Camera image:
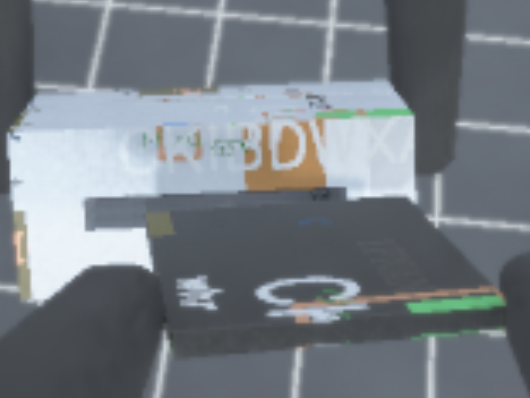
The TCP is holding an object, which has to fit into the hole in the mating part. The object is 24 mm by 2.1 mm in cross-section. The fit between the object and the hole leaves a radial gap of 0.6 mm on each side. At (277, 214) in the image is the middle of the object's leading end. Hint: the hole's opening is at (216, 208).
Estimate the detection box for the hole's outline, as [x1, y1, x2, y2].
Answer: [83, 186, 347, 230]

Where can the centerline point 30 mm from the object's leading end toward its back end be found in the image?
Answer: (338, 321)

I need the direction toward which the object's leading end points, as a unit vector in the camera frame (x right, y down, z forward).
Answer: [-0.17, -0.22, 0.96]

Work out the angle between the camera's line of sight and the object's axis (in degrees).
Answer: 16.9 deg

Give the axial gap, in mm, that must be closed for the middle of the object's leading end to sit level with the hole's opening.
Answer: Hard to tell when looking along the axis: about 0 to 10 mm. A side view would help.

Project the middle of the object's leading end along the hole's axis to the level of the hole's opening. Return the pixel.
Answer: (274, 197)

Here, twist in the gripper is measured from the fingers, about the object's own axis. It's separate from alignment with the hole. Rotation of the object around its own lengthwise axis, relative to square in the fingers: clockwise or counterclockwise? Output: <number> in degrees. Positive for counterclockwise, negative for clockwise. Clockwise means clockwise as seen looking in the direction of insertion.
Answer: -0.1

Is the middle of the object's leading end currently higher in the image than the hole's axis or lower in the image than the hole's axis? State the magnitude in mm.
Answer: higher, 1.0 mm

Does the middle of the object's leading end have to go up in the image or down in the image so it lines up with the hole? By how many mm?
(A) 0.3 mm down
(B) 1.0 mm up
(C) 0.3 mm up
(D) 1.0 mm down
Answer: D

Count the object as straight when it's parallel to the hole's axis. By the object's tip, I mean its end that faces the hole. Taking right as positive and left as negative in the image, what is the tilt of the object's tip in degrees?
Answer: -6.0°

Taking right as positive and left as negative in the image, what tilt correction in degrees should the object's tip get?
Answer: 6.0°
